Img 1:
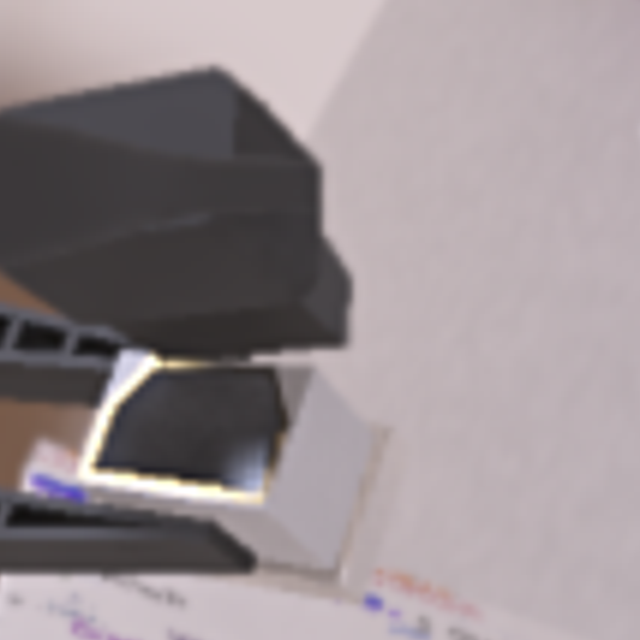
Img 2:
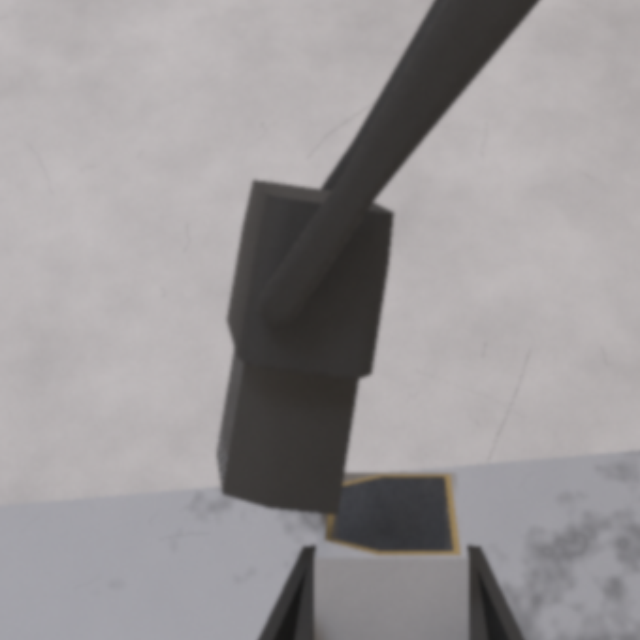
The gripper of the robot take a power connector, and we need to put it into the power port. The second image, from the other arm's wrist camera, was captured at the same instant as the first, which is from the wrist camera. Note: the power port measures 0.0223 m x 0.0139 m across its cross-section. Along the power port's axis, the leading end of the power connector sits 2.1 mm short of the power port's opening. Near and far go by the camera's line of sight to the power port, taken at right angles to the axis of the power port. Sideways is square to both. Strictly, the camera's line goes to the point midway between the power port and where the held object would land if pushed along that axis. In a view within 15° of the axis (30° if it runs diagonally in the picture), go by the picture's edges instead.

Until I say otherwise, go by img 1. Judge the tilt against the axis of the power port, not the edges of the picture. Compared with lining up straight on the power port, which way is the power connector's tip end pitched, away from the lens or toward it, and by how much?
Away from the lens, 9°
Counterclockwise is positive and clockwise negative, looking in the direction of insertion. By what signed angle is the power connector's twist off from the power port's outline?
+11°
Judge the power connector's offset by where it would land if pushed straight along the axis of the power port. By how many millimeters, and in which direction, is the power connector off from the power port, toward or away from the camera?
4.6 mm away from the camera
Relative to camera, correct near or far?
Near
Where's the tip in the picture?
(259, 299)
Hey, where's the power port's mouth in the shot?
(190, 426)
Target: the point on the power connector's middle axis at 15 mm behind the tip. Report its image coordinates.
(197, 247)
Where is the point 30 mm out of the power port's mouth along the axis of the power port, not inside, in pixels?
(40, 286)
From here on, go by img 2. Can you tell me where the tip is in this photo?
(272, 479)
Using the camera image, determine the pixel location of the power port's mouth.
(391, 511)
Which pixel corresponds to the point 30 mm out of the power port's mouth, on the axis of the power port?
(391, 261)
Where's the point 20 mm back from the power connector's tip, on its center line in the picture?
(298, 317)
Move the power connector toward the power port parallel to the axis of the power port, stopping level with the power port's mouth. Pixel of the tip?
(272, 496)
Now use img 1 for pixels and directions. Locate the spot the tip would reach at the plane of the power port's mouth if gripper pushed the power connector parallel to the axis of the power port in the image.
(267, 309)
